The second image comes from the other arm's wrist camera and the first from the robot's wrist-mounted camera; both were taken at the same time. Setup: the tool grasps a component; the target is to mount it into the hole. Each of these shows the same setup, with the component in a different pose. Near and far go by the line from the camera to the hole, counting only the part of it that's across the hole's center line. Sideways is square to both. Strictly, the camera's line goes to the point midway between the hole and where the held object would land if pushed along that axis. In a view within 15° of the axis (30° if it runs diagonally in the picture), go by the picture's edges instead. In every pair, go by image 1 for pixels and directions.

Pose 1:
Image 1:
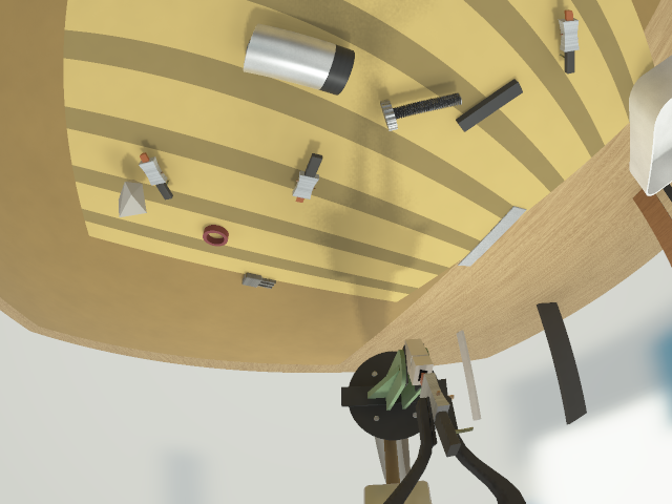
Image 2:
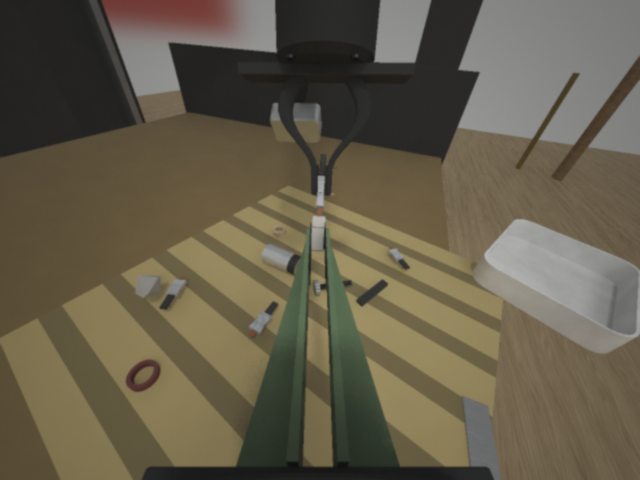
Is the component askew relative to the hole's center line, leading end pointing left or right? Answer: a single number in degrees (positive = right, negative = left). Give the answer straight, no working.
0

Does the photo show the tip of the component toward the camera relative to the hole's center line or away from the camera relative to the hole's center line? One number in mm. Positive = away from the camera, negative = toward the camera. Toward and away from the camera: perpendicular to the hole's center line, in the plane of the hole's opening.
0.0
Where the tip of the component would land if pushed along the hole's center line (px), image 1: (422,375)
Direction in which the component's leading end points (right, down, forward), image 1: [0.00, -0.23, 0.97]

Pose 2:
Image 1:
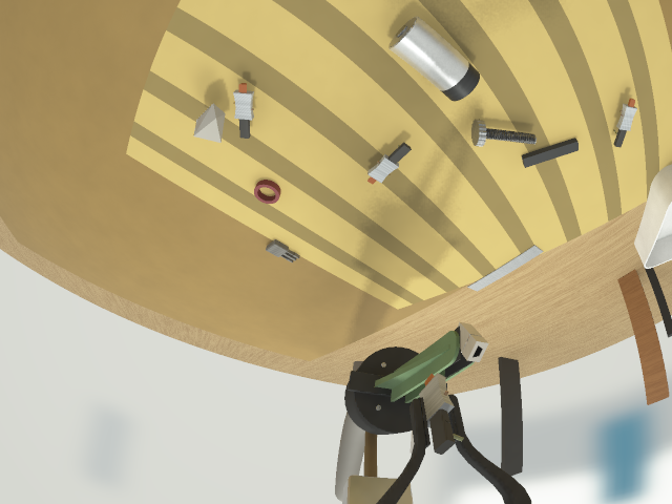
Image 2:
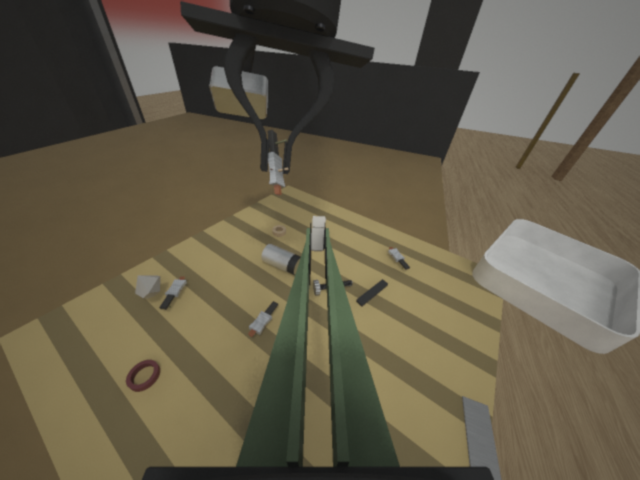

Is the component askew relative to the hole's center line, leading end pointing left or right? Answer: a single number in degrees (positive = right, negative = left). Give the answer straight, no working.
6
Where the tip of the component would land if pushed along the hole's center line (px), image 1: (423,363)
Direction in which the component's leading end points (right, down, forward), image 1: [0.16, -0.15, 0.98]

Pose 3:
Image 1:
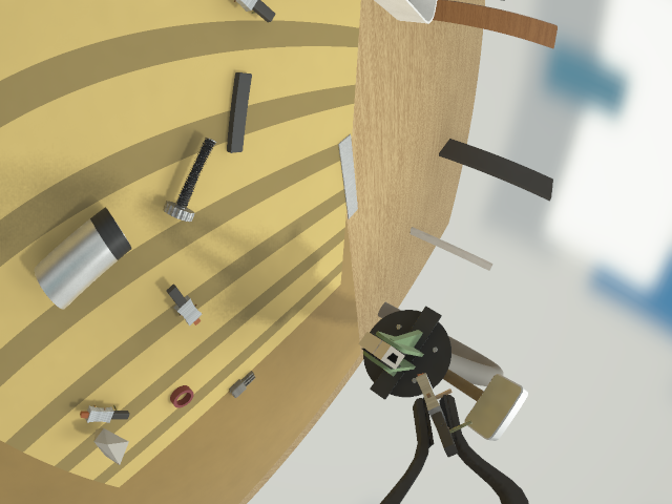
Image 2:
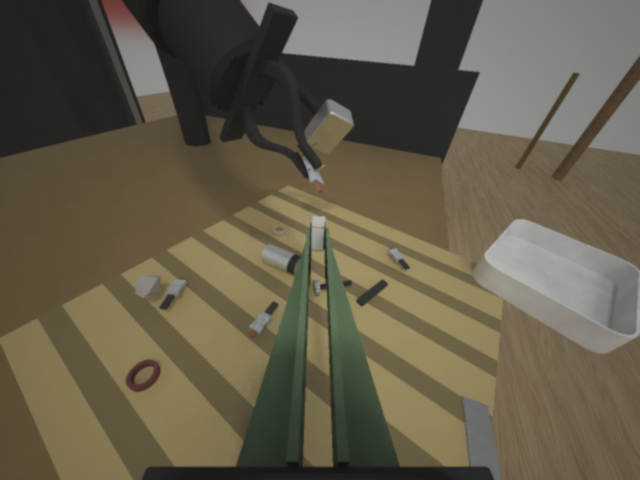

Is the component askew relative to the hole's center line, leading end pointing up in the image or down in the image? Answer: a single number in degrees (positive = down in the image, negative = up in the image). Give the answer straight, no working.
-22

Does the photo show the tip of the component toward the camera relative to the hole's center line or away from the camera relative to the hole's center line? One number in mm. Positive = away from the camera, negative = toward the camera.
5.5
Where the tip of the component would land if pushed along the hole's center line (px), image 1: (399,362)
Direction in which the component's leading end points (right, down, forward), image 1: [0.00, -0.23, 0.97]

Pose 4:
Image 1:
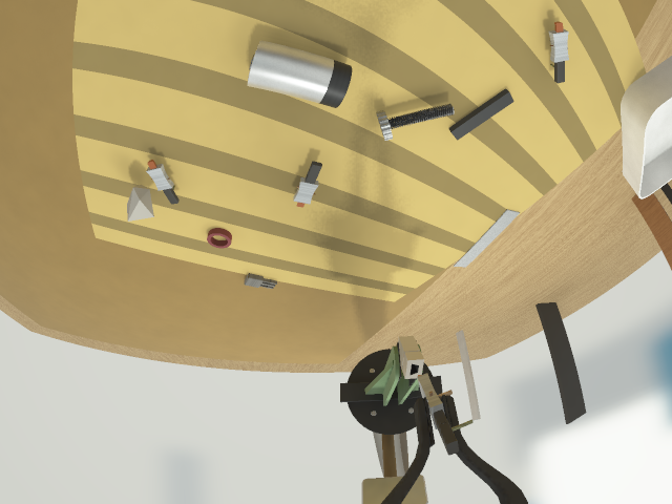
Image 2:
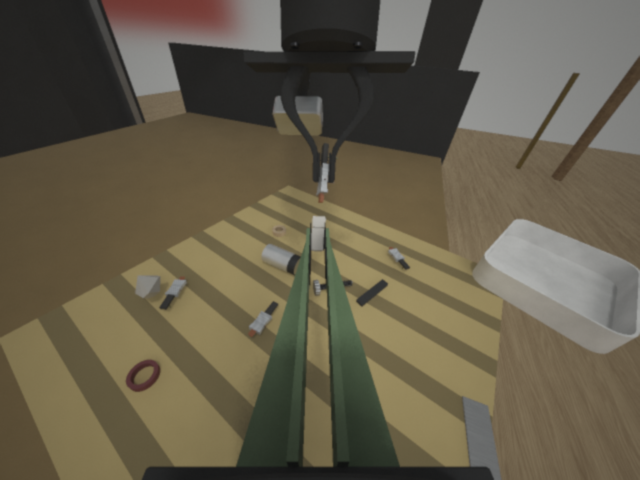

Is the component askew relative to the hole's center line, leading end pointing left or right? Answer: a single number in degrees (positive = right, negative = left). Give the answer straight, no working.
-2

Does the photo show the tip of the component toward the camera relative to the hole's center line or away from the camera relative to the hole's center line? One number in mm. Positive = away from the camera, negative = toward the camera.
-3.4
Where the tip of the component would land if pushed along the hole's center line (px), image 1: (415,363)
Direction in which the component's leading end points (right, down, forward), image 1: [-0.01, -0.18, 0.98]

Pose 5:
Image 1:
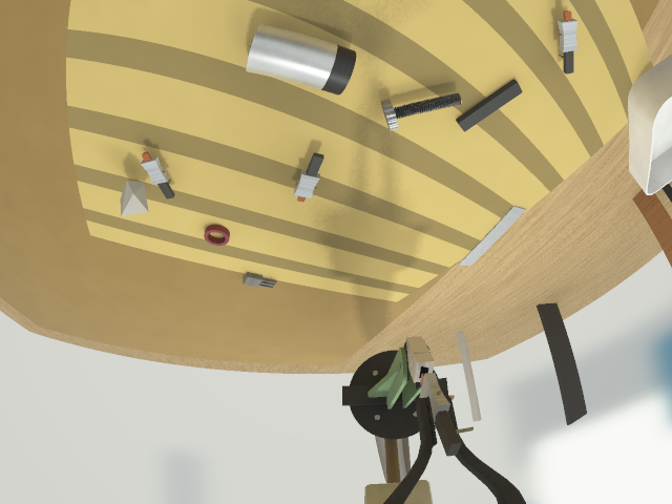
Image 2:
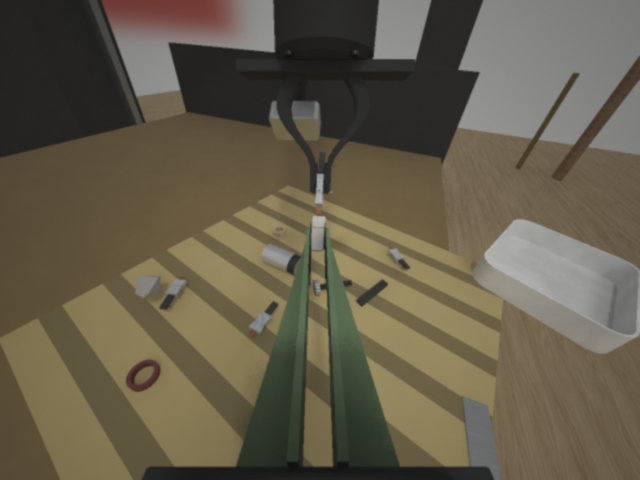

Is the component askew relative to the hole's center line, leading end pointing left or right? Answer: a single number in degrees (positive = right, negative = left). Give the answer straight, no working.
0

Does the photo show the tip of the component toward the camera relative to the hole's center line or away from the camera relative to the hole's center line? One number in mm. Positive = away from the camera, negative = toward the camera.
0.7
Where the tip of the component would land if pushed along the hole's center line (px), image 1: (422,374)
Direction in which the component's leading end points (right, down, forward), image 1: [0.00, -0.21, 0.98]

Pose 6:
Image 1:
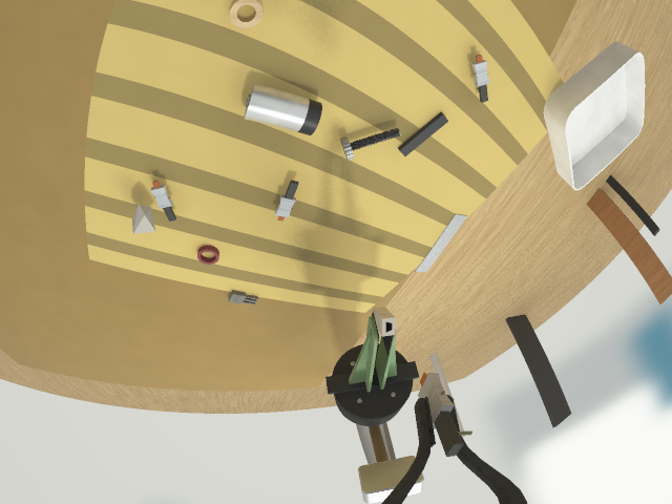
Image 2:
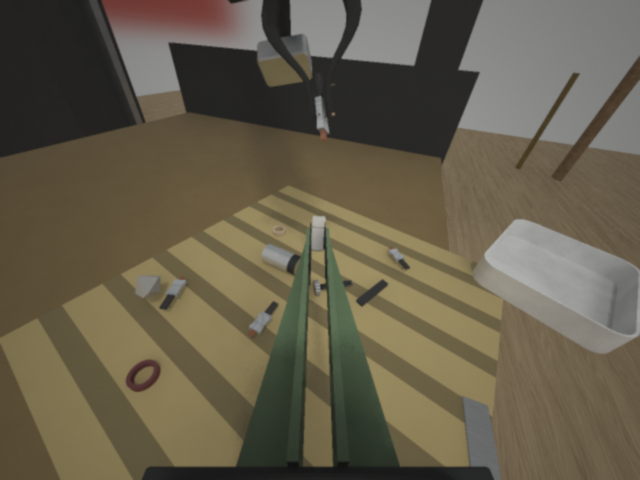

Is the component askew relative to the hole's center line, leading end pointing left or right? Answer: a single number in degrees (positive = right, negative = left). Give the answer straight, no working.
8

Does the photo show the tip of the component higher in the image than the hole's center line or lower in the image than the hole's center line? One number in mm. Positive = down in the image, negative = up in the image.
4.1
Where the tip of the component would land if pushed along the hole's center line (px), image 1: (388,333)
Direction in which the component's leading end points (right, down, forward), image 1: [0.00, -0.23, 0.97]
